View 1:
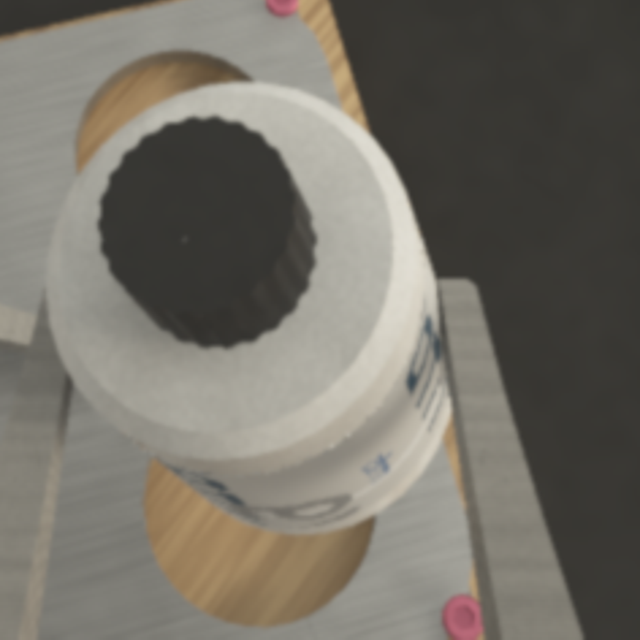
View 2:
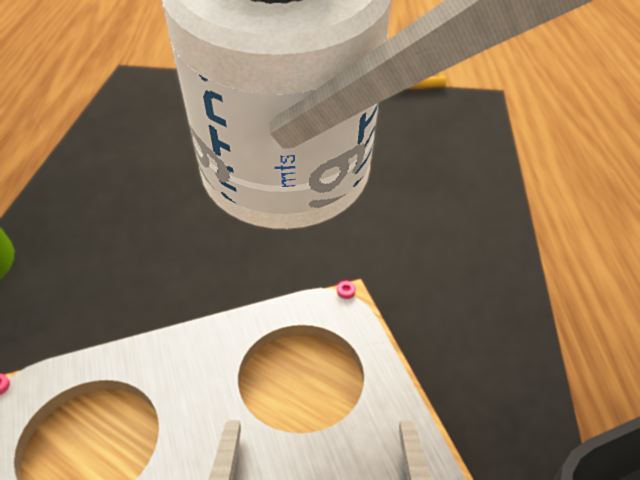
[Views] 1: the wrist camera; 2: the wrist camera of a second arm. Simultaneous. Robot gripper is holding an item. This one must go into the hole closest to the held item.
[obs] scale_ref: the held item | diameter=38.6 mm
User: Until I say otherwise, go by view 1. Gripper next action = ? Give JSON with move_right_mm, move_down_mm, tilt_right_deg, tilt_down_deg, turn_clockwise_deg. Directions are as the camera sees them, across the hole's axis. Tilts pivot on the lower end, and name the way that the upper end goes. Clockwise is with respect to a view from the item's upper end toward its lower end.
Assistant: {"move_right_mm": -5.7, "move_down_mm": 2.2, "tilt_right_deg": 11, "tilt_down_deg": 1, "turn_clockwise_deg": 0}
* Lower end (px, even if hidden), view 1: [305, 371]
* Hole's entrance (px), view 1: [260, 494]
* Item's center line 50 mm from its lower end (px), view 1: [218, 244]
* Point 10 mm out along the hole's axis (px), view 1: [260, 484]
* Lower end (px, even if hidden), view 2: [285, 166]
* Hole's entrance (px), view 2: [301, 374]
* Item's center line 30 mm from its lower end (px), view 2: [281, 59]
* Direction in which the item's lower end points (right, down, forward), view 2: [-0.02, 0.57, 0.82]
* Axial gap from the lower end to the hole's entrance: 76.8 mm
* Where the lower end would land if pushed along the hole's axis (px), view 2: [292, 360]
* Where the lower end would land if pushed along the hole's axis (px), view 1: [293, 480]
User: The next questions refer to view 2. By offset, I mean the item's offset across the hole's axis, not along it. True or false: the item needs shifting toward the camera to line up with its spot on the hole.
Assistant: True
